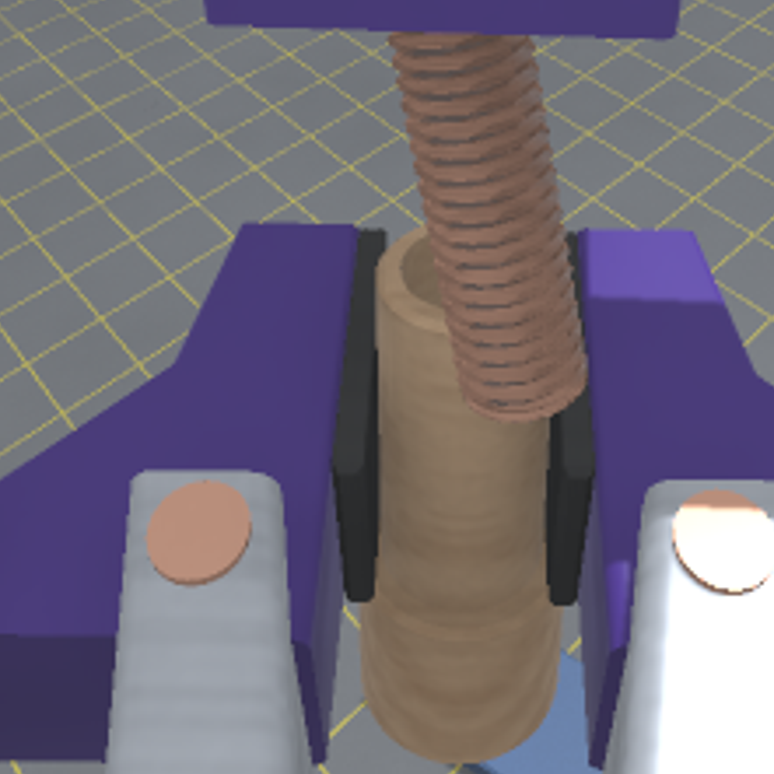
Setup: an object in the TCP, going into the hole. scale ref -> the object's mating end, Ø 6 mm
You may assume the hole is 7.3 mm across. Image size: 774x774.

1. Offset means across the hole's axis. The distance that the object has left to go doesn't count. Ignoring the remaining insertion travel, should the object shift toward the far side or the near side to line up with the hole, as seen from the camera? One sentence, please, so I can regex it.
It should shift toward the far side.
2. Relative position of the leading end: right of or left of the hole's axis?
Right
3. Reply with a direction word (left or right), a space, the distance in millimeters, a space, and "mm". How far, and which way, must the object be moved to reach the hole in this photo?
left 3.0 mm
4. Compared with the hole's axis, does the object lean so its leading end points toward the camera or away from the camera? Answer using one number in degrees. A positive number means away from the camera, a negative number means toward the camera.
-6
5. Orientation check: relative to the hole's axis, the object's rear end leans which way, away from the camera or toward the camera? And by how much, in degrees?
Away, 6°
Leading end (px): (524,382)
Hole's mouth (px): (467,267)
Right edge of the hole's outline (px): (534,269)
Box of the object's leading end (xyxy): [462, 342, 587, 425]
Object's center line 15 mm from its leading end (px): (468,78)
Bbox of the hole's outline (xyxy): [400, 227, 534, 311]
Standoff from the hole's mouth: 1.6 mm
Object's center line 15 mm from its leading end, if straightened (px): (538,91)
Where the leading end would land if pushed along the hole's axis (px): (523,409)
